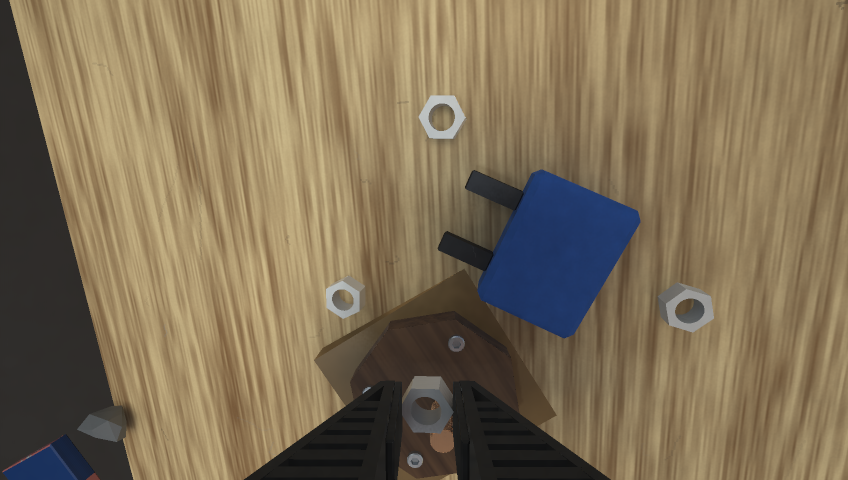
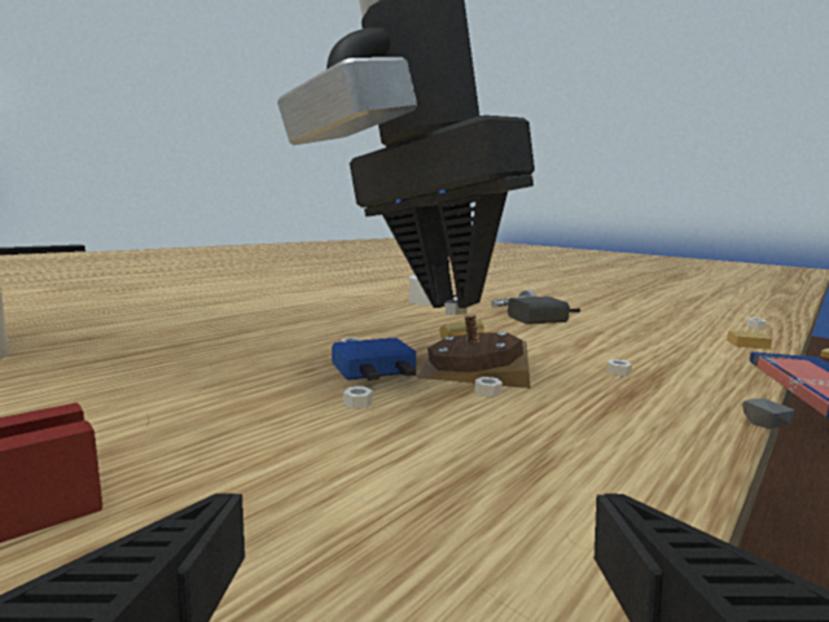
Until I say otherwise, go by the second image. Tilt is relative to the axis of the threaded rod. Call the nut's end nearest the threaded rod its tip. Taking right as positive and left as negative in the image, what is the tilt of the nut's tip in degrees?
-6°
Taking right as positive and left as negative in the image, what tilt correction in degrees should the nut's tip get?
6°
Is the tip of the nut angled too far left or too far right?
Too far left
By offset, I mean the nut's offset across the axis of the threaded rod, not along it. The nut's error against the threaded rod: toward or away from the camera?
Toward
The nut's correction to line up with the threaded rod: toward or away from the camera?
Away
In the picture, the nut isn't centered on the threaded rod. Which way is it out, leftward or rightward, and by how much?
Leftward, 8 mm
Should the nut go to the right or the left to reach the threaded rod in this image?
The right
